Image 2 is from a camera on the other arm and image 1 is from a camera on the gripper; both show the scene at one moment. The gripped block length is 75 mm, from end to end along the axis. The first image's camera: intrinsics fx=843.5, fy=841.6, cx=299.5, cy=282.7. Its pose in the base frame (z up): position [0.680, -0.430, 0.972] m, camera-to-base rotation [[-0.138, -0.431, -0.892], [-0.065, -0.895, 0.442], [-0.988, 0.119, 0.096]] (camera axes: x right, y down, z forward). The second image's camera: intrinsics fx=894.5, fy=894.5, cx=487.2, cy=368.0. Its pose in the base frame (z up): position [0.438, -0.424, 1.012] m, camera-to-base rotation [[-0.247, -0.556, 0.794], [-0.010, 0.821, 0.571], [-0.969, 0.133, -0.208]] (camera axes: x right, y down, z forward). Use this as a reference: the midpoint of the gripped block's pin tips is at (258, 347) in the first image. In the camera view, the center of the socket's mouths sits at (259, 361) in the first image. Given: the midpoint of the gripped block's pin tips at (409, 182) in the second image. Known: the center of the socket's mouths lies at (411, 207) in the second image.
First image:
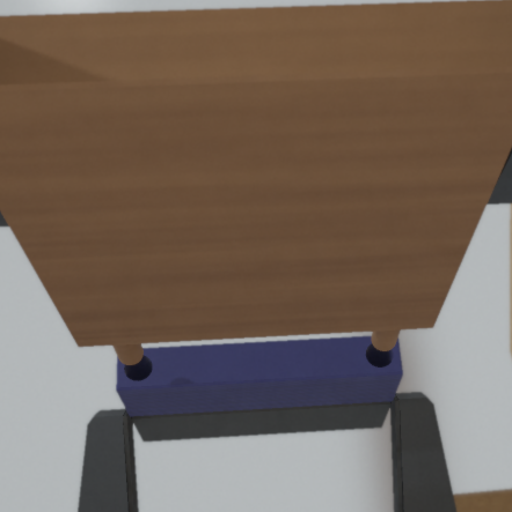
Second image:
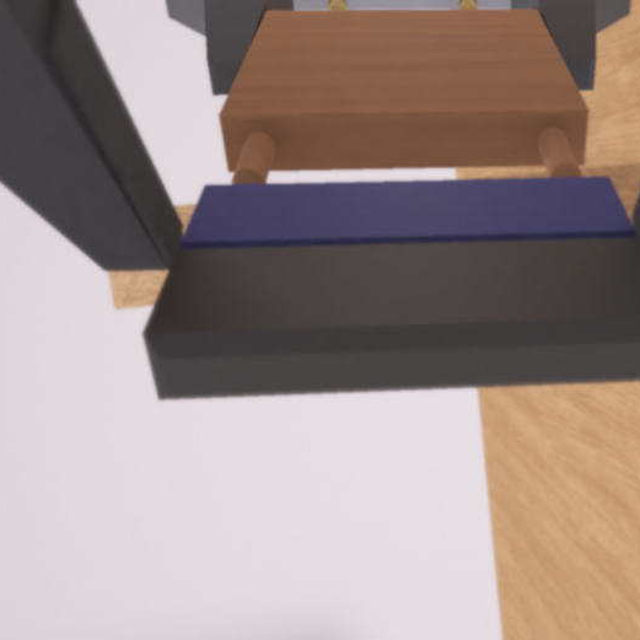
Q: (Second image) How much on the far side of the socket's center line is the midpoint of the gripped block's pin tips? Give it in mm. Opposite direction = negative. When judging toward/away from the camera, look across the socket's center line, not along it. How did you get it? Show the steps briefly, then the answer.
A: The second image: tip at (409, 182), socket at (411, 207)
The first image: tip at (258, 347), socket at (259, 361)
Let g be the gap along the axis, d the offset away from the second image's camera, and s the offset to the right in the second image
s ≈ -0.2 mm
In the second image it looks 3.3 mm out along the axis: 0.42 g - 0.91 d = 3.3
In the first image it looks 2.3 mm out along the axis: 0.35 g + 0.94 d = 2.3
Solving: g = 7.3 mm, d = -0.3 mm
Final answer: -0.3
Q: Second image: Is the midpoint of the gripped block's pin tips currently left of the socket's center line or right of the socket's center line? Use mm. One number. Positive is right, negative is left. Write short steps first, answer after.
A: Tip at (409, 182), socket at (411, 207)
Gap along the axis ≈ 7.1 mm
Pushed straight in, it lands at (410, 205)
Its miss has a component of 1.3 px left
Scale that way ≈ 7.87 px/mm
Offset = 1.3 / 7.87 = 0.2 mm
Final answer: -0.2
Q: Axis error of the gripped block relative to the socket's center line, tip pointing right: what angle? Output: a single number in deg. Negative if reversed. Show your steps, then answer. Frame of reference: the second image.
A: Tip at (409, 182)
50 mm back along its center line: (405, 68)
If it were straight, that would be at (405, 69)
The difference has a component of 0.0 px right
At about 5.6 px/mm, that's 0.0 / 5.6 = 0.0 mm
Its back end leans asin(0.0 / 50) = 0° that way
Final answer: 0
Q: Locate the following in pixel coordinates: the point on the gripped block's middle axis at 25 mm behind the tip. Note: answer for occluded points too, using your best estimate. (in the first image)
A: (255, 283)
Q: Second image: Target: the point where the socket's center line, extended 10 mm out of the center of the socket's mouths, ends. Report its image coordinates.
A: (410, 176)
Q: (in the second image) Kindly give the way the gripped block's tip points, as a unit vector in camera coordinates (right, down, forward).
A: [0.09, 0.58, -0.81]
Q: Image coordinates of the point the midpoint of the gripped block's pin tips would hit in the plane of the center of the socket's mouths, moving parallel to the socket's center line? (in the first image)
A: (259, 362)
